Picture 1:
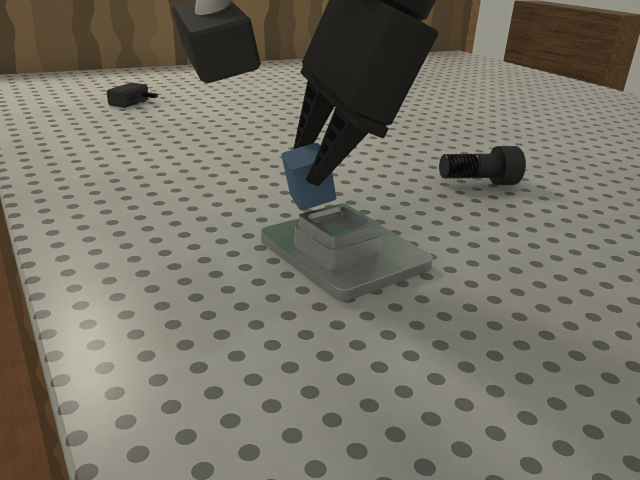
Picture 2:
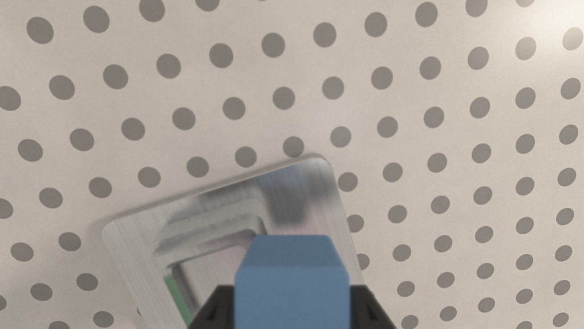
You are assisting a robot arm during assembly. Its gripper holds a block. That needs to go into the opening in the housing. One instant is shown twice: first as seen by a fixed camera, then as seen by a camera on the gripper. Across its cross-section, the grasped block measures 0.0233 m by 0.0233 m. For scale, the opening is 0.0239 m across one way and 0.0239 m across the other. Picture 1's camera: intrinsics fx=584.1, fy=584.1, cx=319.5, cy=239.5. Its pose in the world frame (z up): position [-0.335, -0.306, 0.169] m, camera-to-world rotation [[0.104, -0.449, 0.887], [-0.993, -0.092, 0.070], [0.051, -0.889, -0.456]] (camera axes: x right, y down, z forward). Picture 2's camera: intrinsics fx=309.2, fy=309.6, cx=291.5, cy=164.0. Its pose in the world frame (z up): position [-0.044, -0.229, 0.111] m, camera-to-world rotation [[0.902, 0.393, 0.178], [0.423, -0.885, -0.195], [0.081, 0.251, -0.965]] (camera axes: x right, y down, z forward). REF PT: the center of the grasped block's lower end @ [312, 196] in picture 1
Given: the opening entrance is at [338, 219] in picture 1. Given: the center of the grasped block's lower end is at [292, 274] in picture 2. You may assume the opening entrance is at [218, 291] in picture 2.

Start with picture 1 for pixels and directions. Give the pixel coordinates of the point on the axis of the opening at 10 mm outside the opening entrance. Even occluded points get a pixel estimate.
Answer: [339, 203]
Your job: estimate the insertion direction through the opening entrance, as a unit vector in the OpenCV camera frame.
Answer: [-0.05, 0.89, 0.46]
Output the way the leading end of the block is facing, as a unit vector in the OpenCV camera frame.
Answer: [0.15, 0.80, 0.58]
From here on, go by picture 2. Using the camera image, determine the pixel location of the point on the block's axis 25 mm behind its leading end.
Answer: [292, 317]
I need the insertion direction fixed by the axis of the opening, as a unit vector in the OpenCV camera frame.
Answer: [-0.08, -0.25, 0.96]
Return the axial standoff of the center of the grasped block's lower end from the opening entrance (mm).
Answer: 6 mm
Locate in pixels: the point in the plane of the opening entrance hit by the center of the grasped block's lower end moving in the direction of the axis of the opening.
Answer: [290, 263]
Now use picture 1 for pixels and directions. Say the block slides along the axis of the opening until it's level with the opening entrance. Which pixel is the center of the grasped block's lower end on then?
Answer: [312, 205]
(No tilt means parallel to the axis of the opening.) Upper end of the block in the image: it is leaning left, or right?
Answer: left
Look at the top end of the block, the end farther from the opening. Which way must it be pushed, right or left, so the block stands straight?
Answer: Right
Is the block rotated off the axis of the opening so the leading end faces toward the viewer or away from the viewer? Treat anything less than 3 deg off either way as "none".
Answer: away
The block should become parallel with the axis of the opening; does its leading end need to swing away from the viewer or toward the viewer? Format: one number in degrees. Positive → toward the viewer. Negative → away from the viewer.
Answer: 9
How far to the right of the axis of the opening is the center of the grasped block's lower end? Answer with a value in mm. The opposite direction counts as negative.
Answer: -16
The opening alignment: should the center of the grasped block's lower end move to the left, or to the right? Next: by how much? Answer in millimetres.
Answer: right, 16 mm
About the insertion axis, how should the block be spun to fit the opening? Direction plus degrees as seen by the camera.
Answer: CCW 17°
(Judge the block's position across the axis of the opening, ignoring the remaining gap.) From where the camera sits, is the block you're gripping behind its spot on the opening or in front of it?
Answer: Behind
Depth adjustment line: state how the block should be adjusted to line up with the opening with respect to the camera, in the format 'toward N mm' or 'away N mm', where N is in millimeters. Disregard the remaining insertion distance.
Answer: toward 18 mm
